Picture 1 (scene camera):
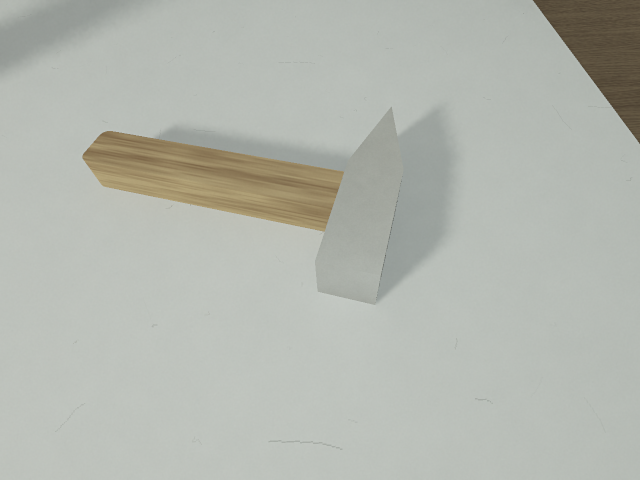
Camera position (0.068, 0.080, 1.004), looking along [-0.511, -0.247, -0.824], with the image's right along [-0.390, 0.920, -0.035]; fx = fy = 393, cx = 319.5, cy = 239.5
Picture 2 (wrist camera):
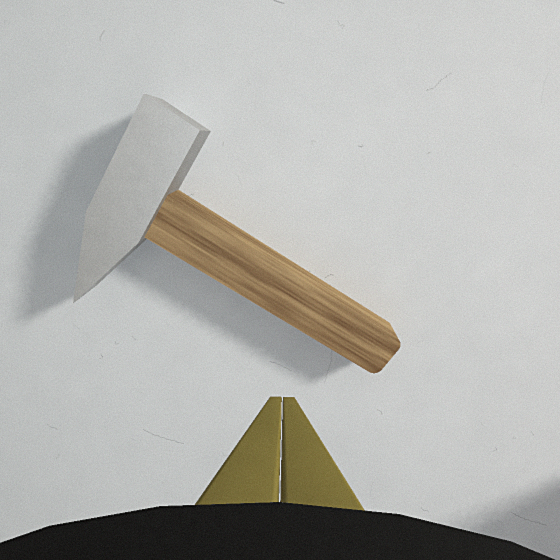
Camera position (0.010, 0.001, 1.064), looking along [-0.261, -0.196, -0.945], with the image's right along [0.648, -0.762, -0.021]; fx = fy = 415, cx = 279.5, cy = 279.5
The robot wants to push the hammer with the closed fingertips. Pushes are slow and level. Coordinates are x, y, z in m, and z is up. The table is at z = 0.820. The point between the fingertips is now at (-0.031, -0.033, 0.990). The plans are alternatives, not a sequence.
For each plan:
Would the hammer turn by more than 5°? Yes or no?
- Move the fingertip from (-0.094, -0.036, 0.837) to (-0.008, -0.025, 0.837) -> Yes
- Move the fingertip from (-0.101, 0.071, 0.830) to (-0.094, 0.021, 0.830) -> Yes
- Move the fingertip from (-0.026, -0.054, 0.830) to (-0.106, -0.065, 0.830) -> Yes
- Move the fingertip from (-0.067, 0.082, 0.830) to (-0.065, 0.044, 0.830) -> No
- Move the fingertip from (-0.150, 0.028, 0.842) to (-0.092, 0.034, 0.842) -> Yes
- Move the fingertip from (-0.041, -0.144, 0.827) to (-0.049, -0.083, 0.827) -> No
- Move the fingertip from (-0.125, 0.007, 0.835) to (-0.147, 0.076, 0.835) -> Yes
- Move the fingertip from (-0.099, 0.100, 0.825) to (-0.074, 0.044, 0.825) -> Yes
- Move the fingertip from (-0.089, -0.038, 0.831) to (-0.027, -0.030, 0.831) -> Yes
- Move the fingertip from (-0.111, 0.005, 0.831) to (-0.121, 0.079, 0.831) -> Yes
